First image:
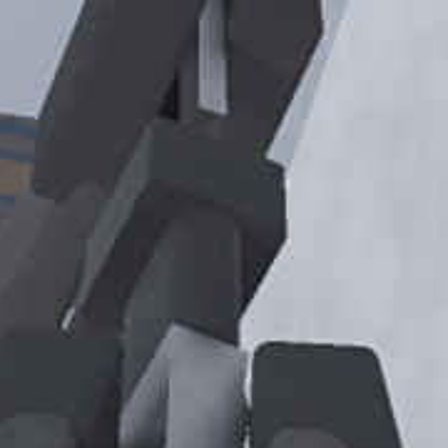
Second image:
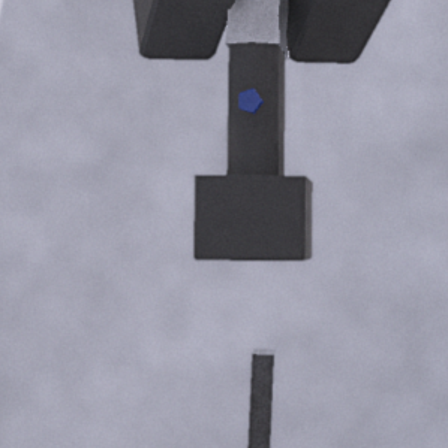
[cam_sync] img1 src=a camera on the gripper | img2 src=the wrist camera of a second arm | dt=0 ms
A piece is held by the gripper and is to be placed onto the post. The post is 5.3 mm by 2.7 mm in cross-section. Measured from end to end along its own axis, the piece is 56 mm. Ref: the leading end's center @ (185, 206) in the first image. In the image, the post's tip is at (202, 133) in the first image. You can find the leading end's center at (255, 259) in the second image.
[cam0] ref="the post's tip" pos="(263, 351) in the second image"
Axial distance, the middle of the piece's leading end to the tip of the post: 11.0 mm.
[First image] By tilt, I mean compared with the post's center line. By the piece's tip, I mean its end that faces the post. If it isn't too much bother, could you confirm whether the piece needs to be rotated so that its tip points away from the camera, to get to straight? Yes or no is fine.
No
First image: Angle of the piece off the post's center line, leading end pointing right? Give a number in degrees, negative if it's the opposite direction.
1
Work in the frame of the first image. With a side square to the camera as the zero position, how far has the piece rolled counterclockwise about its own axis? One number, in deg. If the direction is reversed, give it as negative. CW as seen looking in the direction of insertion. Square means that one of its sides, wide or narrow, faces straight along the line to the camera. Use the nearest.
-22
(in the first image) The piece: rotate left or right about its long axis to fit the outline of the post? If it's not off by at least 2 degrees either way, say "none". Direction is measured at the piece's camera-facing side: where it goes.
left
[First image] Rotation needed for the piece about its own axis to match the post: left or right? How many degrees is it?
4 degrees left
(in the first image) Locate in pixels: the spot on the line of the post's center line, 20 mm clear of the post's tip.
(204, 270)
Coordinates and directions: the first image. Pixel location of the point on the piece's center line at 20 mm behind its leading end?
(179, 353)
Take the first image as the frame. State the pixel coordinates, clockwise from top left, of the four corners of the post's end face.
(199, 106), (226, 115), (206, 159), (179, 151)
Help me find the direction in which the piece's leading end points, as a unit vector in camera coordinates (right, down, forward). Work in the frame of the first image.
[-0.01, -0.39, 0.92]
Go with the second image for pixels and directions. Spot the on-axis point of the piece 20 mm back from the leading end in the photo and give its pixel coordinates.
(257, 95)
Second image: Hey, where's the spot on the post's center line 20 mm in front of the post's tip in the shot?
(271, 185)
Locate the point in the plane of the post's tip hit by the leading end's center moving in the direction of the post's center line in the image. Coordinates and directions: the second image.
(251, 351)
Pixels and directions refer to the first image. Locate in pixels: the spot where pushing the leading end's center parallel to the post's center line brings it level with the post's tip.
(185, 134)
